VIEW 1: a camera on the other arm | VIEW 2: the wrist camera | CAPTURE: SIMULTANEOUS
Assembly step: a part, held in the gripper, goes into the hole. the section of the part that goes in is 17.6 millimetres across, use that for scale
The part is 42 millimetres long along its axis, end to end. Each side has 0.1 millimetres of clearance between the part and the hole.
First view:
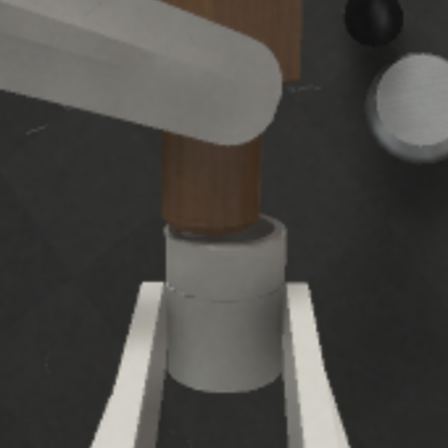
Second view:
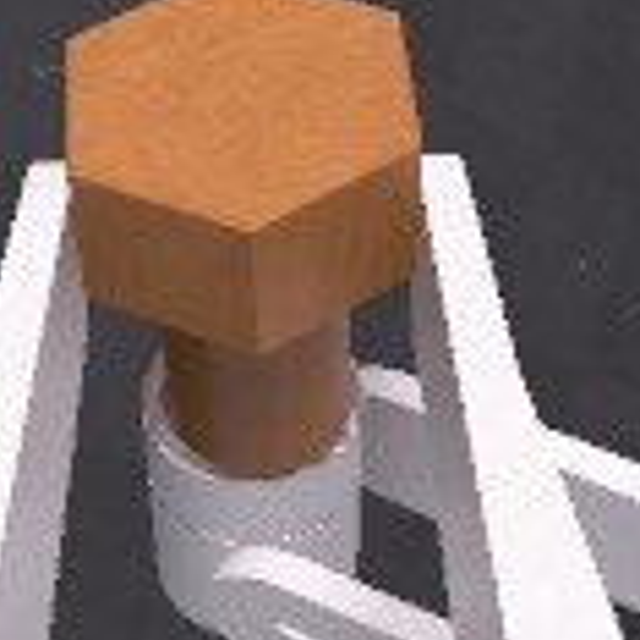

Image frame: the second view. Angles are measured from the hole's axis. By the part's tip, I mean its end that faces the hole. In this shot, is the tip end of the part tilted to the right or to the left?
It's tilted to the right.
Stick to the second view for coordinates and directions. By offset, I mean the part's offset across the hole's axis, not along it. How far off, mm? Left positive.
-1.0 mm
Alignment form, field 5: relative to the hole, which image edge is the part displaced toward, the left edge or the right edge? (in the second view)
Right edge
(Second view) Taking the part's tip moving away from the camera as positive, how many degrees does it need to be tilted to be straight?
1.7°
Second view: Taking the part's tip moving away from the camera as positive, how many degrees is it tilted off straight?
-1.7°
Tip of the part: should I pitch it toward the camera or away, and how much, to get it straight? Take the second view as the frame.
Away, 1.7°
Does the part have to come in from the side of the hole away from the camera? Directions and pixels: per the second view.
No
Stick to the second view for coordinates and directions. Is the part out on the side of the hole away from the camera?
No
